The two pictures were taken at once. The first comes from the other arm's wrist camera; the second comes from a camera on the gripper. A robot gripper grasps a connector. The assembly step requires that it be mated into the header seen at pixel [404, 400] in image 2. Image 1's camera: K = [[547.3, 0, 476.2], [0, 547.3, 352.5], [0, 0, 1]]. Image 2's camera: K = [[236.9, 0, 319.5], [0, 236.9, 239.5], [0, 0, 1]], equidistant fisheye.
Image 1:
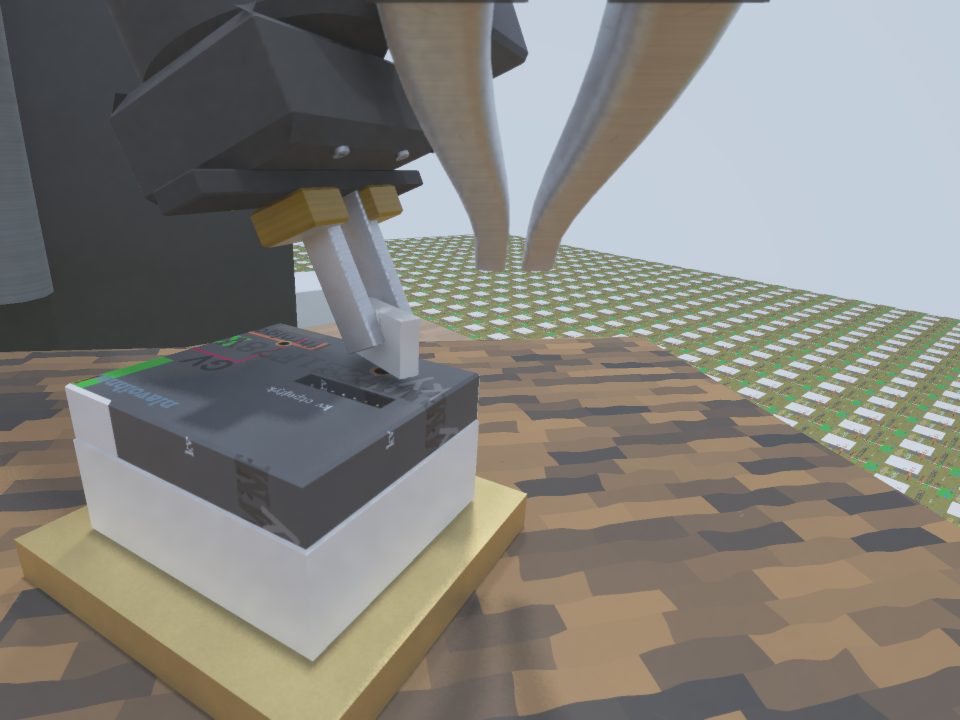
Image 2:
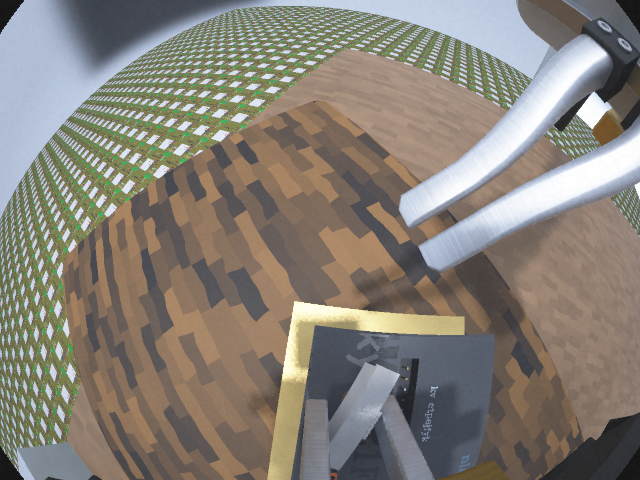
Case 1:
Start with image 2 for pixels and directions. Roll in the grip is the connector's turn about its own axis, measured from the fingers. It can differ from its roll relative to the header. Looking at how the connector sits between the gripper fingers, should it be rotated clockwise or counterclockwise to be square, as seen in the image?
Counterclockwise
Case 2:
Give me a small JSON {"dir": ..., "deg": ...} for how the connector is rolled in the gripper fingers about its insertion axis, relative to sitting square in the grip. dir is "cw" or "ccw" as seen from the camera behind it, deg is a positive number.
{"dir": "cw", "deg": 30}
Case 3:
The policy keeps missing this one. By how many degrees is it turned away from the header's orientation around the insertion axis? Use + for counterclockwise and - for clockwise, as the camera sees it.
-22°
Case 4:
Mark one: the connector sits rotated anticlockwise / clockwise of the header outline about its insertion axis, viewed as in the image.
clockwise
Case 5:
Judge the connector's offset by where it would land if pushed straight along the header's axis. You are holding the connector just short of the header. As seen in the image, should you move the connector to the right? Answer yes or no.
Yes
